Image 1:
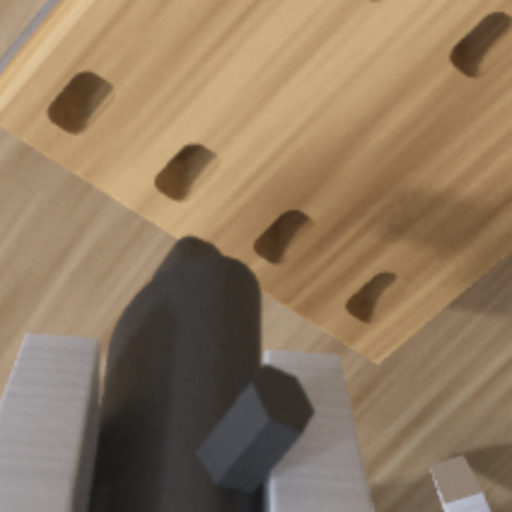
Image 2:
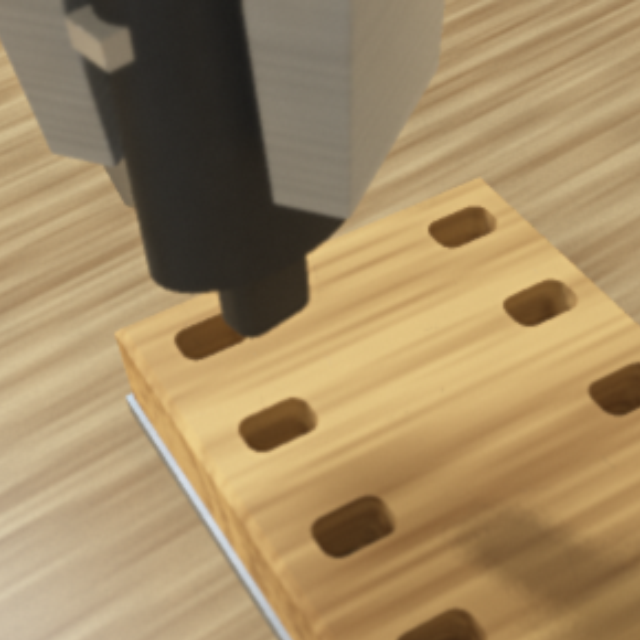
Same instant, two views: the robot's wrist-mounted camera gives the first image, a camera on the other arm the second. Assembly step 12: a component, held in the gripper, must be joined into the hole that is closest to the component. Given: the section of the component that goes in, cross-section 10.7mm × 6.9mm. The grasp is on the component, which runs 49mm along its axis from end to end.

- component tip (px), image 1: (186, 266)
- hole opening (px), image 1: (187, 173)
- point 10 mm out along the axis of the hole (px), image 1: (187, 216)
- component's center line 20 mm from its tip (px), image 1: (178, 397)
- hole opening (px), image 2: (278, 424)
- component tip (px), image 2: (266, 309)
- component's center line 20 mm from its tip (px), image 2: (243, 147)
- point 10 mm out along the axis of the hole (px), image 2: (272, 371)
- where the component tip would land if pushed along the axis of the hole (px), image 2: (278, 424)
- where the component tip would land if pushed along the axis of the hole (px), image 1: (187, 172)
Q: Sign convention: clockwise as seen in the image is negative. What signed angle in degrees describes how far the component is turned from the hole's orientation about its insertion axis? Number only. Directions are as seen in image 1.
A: 9.8
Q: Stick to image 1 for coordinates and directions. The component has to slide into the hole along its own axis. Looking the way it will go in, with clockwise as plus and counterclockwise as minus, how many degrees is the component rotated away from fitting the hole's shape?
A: -9.8°
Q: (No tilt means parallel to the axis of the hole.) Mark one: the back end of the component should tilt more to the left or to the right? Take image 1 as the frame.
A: right
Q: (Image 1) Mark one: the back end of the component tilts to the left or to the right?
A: left
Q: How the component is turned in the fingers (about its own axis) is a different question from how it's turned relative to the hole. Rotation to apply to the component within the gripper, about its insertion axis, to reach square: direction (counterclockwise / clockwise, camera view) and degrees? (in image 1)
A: counterclockwise, 25.8°
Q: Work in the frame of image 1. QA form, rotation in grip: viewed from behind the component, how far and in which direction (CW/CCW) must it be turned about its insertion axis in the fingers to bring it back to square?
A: 25.8° CCW
